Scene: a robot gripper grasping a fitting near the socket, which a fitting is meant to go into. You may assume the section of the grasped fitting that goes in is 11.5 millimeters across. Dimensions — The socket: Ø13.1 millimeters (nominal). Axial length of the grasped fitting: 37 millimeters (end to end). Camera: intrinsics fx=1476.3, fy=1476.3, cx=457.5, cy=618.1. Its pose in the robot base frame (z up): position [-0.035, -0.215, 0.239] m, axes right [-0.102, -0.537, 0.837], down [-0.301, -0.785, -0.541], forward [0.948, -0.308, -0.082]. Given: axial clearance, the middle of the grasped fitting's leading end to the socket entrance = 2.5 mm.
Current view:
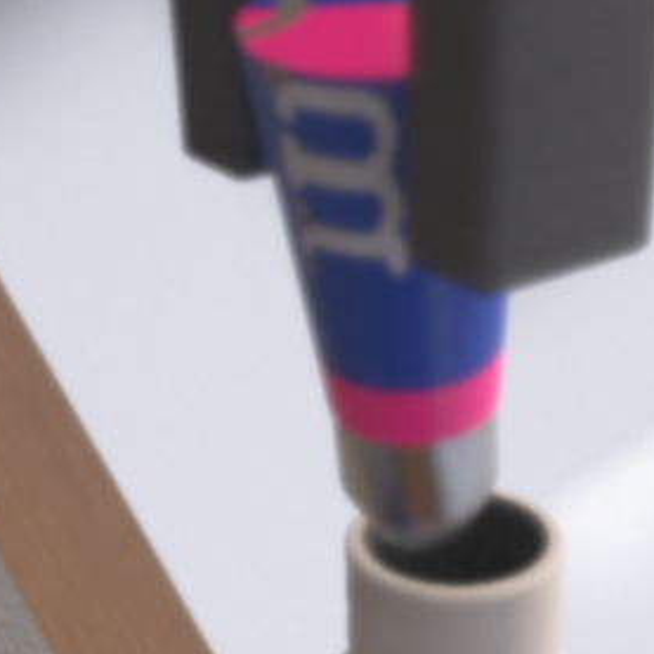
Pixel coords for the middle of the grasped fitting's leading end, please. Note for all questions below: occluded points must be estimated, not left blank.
(422, 521)
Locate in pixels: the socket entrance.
(455, 535)
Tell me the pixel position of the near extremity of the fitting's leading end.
(422, 551)
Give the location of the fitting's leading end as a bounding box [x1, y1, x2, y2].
[376, 492, 468, 551]
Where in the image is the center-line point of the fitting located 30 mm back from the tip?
(394, 131)
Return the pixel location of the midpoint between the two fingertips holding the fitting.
(400, 200)
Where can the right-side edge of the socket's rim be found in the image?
(541, 536)
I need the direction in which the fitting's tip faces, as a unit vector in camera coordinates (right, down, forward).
[0.04, 0.73, 0.68]
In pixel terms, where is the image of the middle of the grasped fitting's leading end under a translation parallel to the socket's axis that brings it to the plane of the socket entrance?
(422, 550)
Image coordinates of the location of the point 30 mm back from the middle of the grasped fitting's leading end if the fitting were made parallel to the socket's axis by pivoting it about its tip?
(425, 105)
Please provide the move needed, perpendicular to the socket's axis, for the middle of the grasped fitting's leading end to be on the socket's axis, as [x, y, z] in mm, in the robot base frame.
[1.8, -0.9, 2.6]
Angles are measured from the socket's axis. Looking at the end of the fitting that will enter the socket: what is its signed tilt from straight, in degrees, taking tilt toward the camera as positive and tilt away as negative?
-8°
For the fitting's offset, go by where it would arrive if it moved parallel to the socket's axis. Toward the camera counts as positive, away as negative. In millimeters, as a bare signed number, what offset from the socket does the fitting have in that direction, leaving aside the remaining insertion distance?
2.1
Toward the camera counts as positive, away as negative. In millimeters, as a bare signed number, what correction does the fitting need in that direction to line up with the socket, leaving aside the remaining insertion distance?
-2.1
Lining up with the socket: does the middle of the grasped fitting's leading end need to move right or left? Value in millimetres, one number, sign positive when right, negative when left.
2.5
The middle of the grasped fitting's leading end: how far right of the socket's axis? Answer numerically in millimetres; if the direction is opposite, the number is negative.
-2.5
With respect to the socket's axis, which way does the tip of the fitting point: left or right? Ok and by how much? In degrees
right, 3°
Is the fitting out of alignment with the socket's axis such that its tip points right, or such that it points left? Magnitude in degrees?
right, 3°
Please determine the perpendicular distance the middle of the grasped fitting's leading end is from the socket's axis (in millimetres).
3.3 mm
